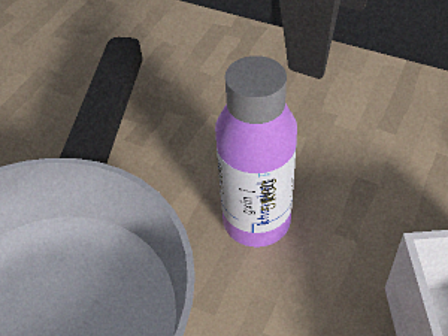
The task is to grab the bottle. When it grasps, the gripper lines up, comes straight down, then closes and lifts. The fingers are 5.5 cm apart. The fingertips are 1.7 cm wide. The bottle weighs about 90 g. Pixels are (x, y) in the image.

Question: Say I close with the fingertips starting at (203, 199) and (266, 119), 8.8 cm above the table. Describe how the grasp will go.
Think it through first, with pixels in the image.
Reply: Way in: a finger hits the bottle at (254, 76).
Answer: A finger hits the bottle on the way in.
